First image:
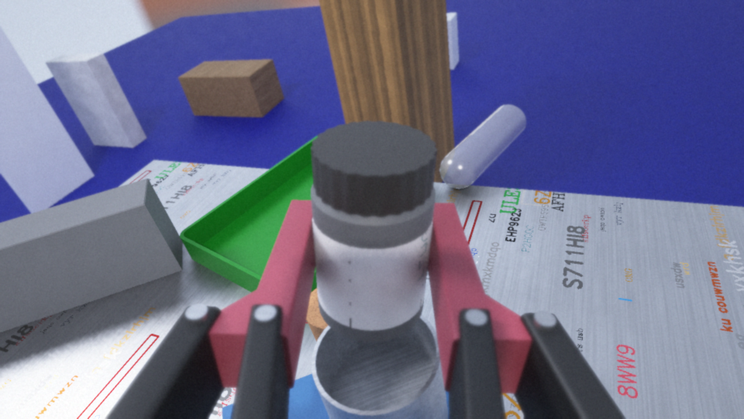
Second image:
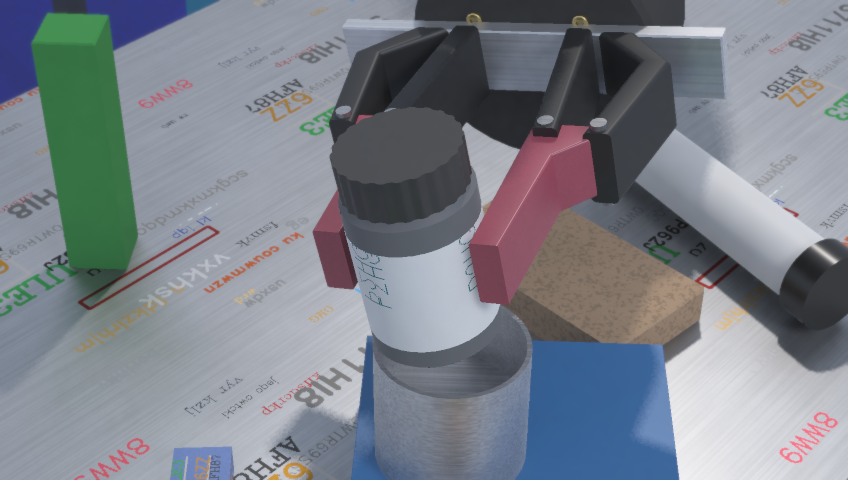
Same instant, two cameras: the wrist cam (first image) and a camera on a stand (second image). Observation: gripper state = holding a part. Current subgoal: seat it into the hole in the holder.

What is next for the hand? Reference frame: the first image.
Swing the part's top 11° left, pivoting on its leading end. Shift the part 2.6 mm left and 9.5 mm towards the camera. Then push it straight in.
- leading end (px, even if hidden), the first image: (370, 304)
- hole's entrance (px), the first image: (375, 352)
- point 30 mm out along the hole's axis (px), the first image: (359, 293)
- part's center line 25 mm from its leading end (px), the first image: (372, 247)
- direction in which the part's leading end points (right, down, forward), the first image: [-0.02, 0.83, 0.55]
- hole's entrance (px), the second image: (452, 344)
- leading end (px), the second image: (438, 328)
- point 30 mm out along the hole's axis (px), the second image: (454, 260)
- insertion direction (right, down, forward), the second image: [-0.01, 0.80, 0.60]
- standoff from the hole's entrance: 13.6 mm
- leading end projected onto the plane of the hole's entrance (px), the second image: (438, 365)
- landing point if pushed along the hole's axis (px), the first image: (376, 329)
